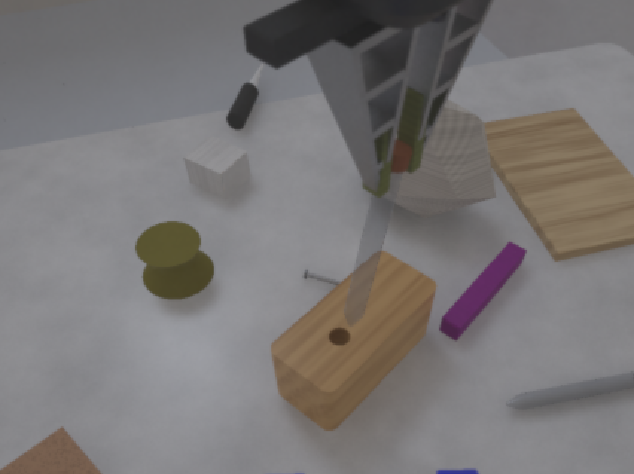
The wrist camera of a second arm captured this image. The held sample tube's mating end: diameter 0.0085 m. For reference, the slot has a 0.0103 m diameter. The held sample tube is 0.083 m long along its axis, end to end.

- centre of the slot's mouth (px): [339, 336]
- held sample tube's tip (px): [350, 325]
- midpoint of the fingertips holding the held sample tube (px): [391, 177]
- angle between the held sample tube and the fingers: 12°
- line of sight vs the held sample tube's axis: 45°
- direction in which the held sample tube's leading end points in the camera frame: [-0.20, 0.63, 0.75]
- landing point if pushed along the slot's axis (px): [349, 349]
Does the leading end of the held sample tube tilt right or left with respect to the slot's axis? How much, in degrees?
left, 9°
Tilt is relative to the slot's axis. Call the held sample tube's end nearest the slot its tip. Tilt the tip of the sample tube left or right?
Right
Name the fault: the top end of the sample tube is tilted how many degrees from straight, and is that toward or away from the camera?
8 degrees away from the camera
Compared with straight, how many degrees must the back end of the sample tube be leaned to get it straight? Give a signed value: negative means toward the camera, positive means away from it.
-8°
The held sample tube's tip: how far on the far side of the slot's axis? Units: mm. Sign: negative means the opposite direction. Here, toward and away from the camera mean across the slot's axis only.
-7.1
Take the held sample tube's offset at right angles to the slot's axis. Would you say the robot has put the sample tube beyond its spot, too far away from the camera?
No
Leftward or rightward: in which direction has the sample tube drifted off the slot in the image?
Rightward
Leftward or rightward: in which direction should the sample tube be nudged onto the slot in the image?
Leftward
